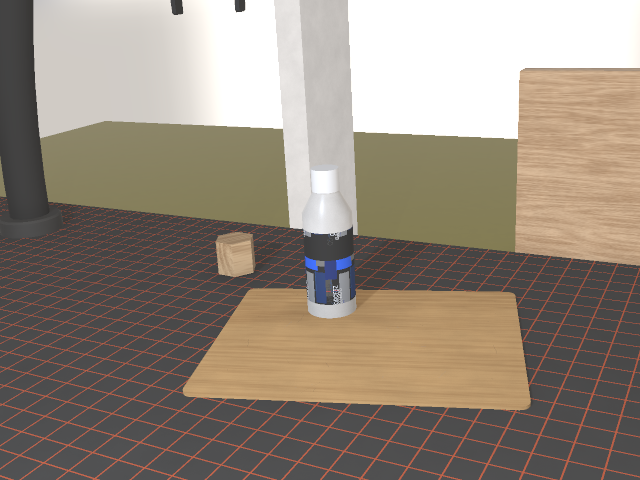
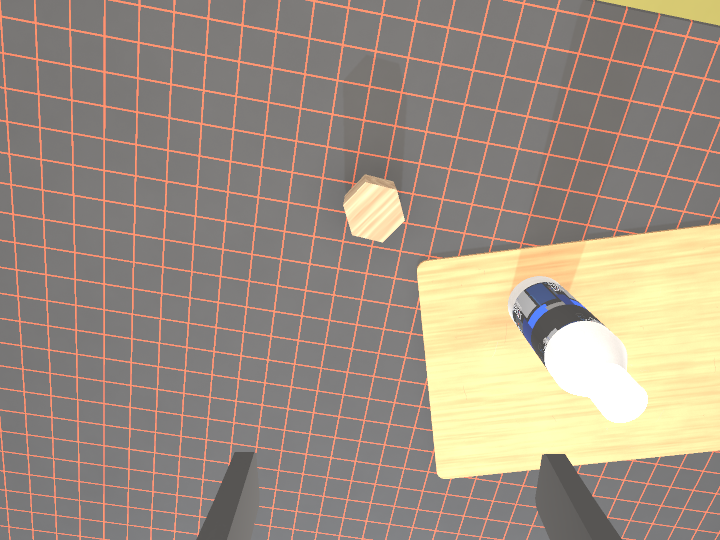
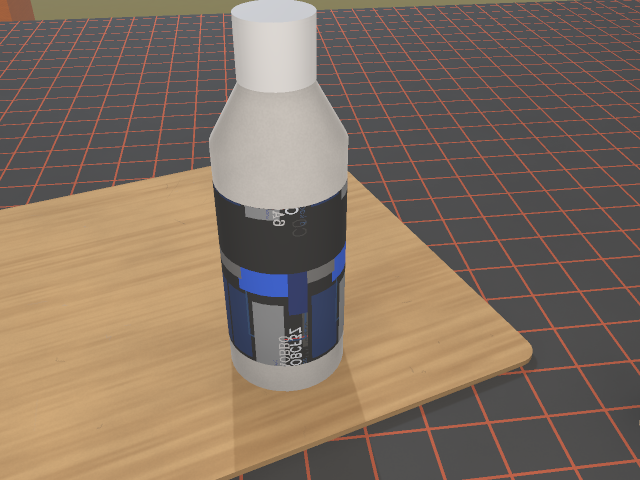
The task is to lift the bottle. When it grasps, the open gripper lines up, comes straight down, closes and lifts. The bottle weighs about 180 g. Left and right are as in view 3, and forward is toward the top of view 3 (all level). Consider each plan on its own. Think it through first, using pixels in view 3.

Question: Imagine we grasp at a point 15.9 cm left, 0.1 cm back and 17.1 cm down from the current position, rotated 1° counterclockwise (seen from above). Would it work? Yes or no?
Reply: Open fingertips: (179, 131) and (400, 102)
Their height above the table: 13.0 cm
Way in: clear.
Between the pads: nothing. They close 1.2 cm to the side of it.
Answer: No

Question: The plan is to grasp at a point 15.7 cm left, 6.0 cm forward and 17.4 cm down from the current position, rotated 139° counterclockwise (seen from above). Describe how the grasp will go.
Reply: Open fingertips: (224, 47) and (391, 71)
Their height above the table: 12.7 cm
Way in: clear.
Between the pads: nothing. They close 0.5 cm to the side of it.
Answer: The fingers miss it, and close on air.

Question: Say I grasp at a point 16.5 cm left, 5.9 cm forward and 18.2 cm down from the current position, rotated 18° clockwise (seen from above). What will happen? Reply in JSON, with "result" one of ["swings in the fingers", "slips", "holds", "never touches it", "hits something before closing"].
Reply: Open fingertips: (195, 80) and (375, 80)
Their height above the table: 11.9 cm
Way in: clear.
The fingers overlap it by 0.4 cm from their tips.
They meet a corner or a slope.
That's too steep for friction to hold.
Answer: {"result": "slips"}

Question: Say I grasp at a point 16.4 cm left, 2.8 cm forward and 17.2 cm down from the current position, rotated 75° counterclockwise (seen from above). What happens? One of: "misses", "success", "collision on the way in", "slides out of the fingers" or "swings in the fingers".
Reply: Open fingertips: (281, 50) and (280, 126)
Their height above the table: 12.9 cm
Way in: clear.
The fingers overlap it by 2.3 cm from their tips.
Width at the pads: 2.8 cm
Once gripped, the pads press on it head-on.
Weight: about 180 g
Center of mass: (282, 232), 0.2 cm horizontally from the middle of where it's gripped
The pads can hold that.
Answer: success
